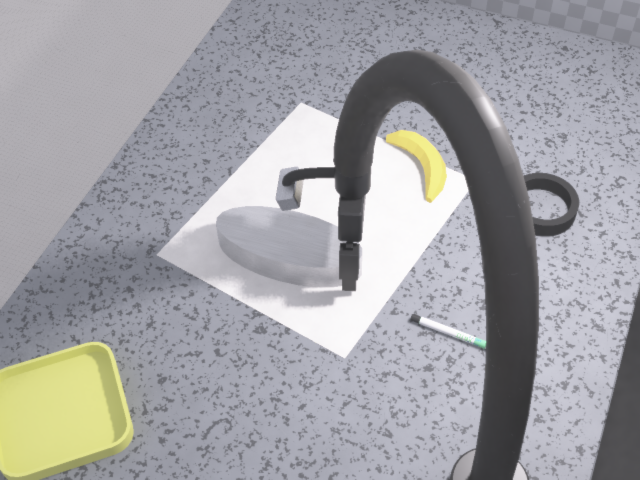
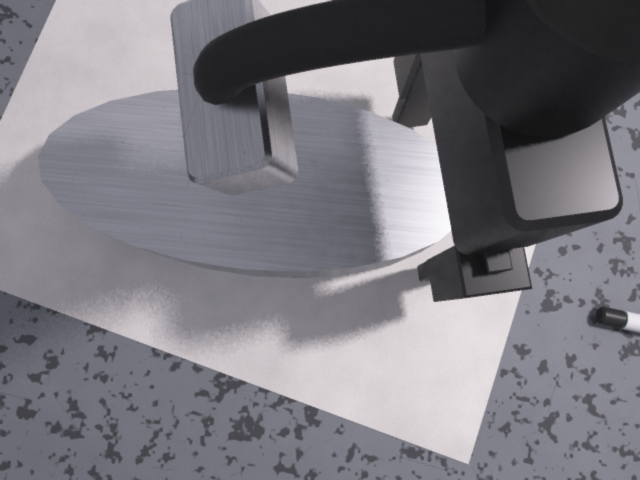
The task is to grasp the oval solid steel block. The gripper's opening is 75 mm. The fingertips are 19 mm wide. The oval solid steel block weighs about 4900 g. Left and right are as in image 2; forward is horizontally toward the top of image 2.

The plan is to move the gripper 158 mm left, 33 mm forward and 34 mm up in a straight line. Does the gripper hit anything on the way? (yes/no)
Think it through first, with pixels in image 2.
Path of the gripper's tip: (422, 194) to (108, 112)
Height above the table: 10 mm to 44 mm
After 12 mm, a finger hits the oval solid steel block at (404, 254).
Answer: yes
